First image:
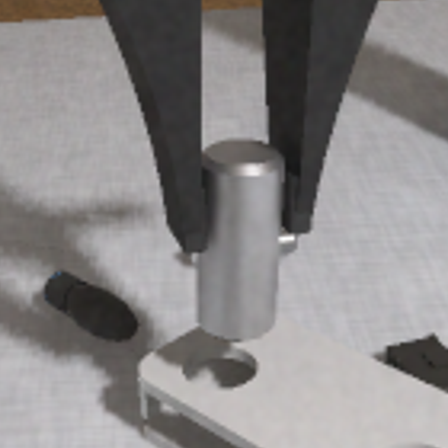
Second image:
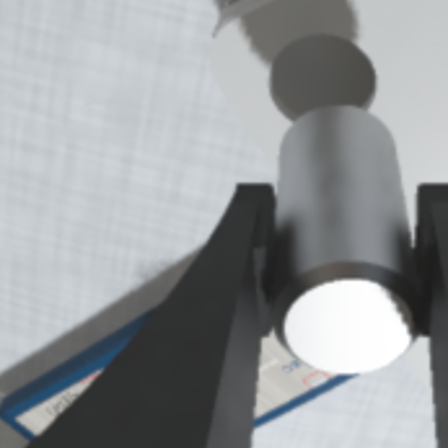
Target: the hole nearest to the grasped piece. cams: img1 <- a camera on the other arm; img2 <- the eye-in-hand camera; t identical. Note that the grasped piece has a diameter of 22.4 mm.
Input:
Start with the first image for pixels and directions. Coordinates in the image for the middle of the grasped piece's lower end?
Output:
[235, 324]
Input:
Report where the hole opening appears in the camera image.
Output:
[219, 367]
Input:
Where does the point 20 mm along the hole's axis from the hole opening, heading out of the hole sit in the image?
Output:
[217, 309]
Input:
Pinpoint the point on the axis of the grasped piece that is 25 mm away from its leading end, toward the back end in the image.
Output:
[238, 245]
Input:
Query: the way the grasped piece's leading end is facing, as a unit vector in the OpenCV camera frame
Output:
[0.00, 0.85, 0.52]
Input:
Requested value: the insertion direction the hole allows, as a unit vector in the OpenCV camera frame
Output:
[0.05, 0.85, 0.53]
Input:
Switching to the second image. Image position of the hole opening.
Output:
[322, 83]
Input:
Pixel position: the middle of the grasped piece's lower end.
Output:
[337, 151]
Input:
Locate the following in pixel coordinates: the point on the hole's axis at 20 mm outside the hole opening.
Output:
[319, 130]
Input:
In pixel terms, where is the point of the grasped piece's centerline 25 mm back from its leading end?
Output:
[342, 225]
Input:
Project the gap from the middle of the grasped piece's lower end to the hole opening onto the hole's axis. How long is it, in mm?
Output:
17.8 mm
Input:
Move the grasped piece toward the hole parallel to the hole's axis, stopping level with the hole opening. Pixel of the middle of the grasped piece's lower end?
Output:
[339, 108]
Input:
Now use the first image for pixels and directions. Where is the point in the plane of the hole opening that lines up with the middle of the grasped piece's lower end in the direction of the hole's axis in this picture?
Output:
[237, 375]
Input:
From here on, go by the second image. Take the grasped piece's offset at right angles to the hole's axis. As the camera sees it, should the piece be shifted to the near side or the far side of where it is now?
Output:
the near side
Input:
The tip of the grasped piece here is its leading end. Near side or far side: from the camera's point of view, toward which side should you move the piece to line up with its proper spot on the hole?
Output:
Near side
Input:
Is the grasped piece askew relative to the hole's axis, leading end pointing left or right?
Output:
left
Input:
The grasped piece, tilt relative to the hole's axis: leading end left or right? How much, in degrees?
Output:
3° left
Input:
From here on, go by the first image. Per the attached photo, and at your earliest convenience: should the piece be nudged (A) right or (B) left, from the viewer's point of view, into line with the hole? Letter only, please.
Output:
B
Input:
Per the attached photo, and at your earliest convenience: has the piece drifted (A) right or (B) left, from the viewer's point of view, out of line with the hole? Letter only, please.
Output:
A
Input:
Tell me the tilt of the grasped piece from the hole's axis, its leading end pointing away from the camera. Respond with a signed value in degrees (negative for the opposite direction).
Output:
-1
